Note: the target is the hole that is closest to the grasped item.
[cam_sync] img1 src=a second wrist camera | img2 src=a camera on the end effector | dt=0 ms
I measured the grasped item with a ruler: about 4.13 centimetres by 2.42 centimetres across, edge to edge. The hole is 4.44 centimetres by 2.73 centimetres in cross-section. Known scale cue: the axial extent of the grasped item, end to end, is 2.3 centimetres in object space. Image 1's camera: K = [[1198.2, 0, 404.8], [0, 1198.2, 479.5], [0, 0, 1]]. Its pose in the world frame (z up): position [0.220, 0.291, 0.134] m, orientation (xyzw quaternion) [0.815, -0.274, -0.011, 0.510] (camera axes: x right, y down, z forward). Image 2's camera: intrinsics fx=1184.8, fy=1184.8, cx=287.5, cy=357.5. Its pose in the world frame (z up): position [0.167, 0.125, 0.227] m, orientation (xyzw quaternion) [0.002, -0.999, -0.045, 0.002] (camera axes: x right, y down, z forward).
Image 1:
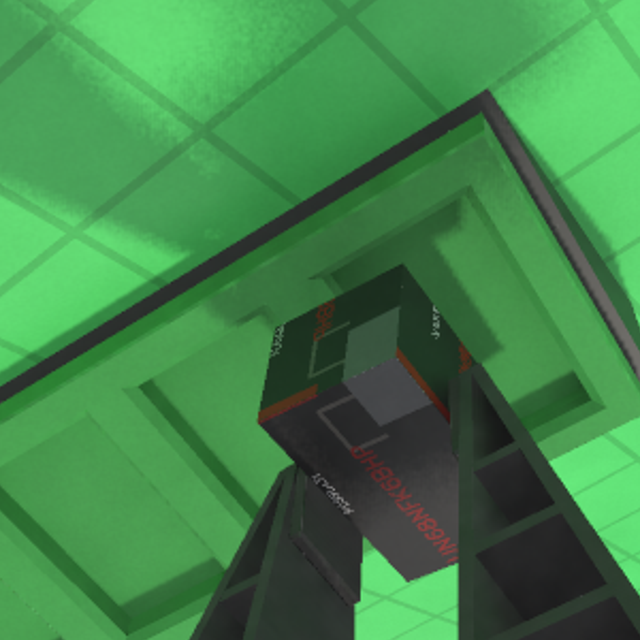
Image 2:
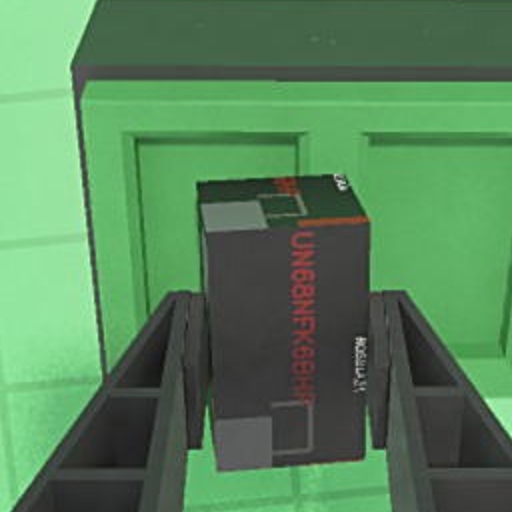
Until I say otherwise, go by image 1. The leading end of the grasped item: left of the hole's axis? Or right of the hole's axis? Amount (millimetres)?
9.2 mm left
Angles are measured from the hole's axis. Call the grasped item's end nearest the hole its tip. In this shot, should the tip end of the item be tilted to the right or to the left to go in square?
It should be tilted to the left.
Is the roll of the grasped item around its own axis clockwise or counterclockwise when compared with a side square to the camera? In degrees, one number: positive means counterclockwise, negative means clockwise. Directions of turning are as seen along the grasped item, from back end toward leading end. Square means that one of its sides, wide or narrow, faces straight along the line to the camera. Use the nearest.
35
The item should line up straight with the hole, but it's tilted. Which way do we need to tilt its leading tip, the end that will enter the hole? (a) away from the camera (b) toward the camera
a
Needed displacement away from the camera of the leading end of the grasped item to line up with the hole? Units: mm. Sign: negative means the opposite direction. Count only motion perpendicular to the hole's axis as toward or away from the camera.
-2.5
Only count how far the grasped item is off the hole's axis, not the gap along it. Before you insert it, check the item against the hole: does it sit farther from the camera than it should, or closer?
Farther
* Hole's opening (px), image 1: (461, 346)
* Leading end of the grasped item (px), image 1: (408, 384)
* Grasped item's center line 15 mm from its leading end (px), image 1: (404, 445)
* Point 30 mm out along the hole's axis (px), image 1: (470, 442)
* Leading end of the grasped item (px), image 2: (272, 293)
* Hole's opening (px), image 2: (219, 259)
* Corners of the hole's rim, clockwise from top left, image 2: (132, 141), (299, 141), (296, 364), (148, 363)
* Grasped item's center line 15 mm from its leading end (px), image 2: (284, 331)
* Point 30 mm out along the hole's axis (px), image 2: (210, 357)
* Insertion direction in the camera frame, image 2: [0.00, -0.57, 0.82]
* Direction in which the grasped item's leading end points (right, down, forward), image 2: [-0.13, -0.46, 0.88]
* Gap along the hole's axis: 7.6 mm
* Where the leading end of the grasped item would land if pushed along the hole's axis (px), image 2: (273, 270)
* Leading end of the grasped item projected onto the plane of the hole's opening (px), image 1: (408, 361)
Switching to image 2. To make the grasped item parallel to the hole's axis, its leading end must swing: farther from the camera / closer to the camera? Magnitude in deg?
8° closer
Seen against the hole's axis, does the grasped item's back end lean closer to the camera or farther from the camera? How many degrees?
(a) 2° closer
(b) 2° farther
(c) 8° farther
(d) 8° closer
d
